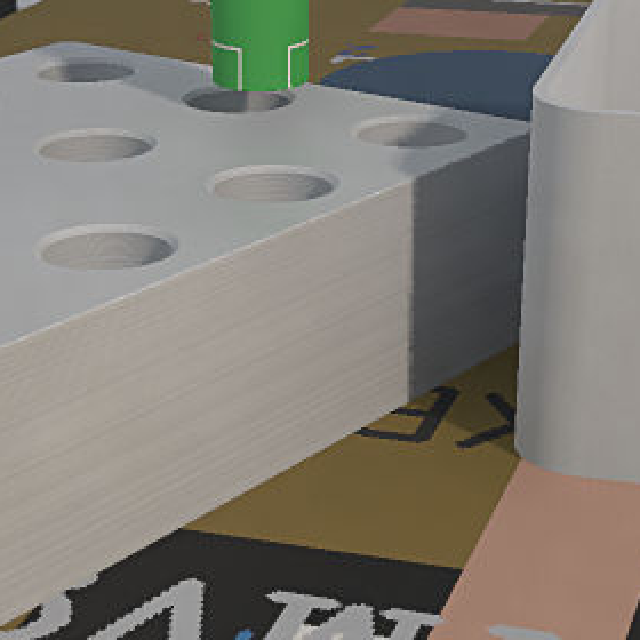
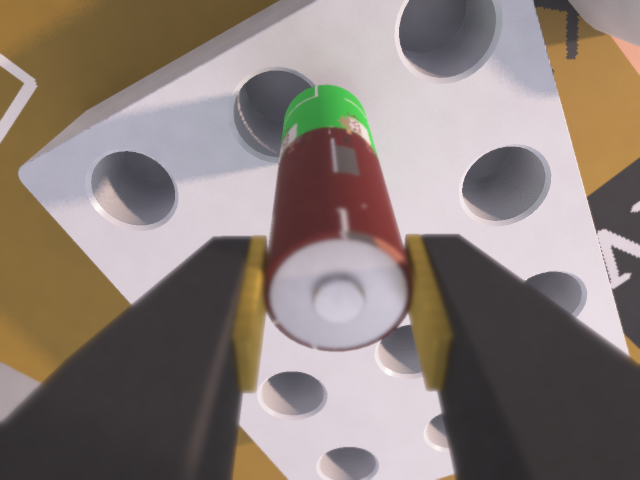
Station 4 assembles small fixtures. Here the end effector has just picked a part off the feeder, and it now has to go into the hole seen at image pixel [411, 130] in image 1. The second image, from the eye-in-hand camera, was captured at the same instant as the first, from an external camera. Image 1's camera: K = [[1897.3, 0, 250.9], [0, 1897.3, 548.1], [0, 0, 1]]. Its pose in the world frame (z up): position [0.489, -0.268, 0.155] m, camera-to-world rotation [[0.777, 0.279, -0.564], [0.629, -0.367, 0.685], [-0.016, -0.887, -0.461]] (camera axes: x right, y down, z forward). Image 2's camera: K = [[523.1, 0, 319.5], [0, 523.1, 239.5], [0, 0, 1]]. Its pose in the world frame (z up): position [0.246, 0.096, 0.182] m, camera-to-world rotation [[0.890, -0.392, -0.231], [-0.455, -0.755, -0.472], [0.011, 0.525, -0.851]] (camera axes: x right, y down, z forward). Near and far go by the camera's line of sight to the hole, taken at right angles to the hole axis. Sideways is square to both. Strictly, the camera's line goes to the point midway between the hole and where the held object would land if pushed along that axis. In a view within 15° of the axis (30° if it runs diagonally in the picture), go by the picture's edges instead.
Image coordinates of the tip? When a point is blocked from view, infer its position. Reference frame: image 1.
(260, 80)
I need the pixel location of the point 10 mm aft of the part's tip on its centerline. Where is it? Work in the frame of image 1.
(259, 34)
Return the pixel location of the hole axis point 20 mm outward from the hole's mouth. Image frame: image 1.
(414, 34)
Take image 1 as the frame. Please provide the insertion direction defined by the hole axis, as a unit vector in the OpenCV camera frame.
[0.02, 0.89, 0.46]
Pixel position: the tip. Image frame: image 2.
(325, 126)
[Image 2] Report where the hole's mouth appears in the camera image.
(448, 29)
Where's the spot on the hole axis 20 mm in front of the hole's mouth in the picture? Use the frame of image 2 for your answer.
(469, 47)
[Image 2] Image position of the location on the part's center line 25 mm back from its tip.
(328, 166)
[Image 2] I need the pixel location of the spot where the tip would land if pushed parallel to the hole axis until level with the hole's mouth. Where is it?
(324, 117)
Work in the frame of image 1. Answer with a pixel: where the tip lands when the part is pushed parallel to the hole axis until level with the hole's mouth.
(260, 110)
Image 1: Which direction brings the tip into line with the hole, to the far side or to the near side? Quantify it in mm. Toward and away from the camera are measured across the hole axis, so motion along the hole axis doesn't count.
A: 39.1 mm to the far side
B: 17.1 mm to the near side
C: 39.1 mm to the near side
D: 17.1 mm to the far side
B
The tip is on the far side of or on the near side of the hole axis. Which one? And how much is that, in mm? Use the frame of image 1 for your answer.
far side, 17.1 mm
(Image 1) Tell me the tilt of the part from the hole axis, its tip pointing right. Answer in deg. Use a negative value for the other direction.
-0.2
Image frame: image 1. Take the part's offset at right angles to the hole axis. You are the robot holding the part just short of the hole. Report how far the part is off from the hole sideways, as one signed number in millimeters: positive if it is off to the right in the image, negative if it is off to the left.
-32.6 mm
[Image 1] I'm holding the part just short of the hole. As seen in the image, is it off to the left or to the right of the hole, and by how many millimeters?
To the left, 32.6 mm
